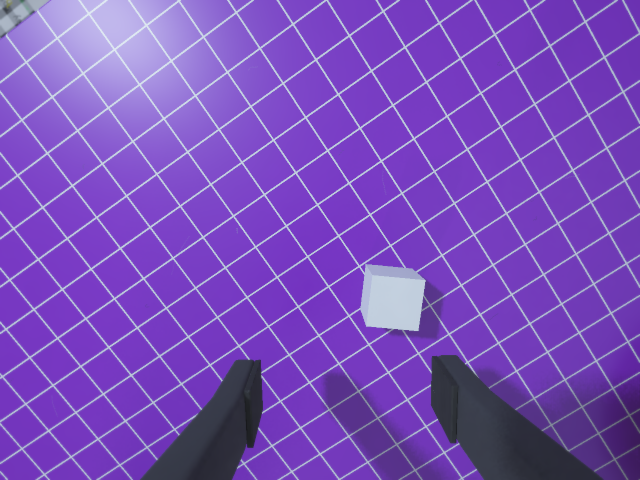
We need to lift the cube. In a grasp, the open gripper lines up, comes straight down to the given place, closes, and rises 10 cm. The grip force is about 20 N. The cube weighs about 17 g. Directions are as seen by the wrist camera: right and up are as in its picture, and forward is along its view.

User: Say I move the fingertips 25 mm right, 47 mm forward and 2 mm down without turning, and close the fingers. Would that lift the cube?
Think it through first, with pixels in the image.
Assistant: Open fingertips: [321, 355] and [451, 352]
Their height above the table: 14 mm
Way in: clear.
Between the pads: nothing. They close 7 mm to the side of it.
Answer: No.

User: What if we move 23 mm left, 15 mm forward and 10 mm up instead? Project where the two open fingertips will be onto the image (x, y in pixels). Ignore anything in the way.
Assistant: [217, 349] and [371, 346]

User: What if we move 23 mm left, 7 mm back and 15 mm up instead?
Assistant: [202, 354] and [378, 350]

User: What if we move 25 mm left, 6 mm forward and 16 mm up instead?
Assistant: [206, 341] and [369, 337]

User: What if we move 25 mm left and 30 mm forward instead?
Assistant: [221, 361] and [363, 358]

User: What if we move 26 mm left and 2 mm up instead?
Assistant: [200, 380] and [369, 376]

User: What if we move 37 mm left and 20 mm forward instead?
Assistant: [189, 368] and [339, 364]
